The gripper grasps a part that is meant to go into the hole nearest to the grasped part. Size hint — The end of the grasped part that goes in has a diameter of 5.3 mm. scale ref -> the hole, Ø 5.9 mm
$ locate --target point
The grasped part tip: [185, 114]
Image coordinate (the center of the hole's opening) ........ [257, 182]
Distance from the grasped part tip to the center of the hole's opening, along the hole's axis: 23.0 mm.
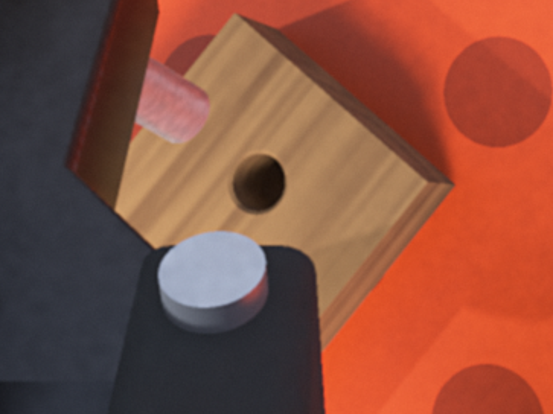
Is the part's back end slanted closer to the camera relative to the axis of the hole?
No
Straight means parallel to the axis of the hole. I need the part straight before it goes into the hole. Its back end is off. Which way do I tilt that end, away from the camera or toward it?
Toward the camera.
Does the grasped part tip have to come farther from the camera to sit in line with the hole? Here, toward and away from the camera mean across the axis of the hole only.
Yes
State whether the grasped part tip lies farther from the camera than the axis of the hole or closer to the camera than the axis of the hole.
Closer
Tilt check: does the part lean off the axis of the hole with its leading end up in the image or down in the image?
Down
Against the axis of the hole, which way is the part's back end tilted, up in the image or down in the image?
Up
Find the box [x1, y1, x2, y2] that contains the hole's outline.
[231, 153, 284, 211]
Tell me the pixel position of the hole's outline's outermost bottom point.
[253, 211]
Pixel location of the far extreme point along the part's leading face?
[162, 114]
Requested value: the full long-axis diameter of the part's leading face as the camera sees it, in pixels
62 px
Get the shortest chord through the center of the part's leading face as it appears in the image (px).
42 px
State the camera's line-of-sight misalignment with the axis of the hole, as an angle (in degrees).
22 degrees
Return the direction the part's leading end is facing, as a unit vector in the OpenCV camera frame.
[0.48, 0.47, 0.74]
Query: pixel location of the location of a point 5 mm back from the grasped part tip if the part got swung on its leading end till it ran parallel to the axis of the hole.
[158, 110]
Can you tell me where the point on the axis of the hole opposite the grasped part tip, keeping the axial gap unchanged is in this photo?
[155, 175]
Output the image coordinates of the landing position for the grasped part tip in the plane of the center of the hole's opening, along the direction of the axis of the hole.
[282, 131]
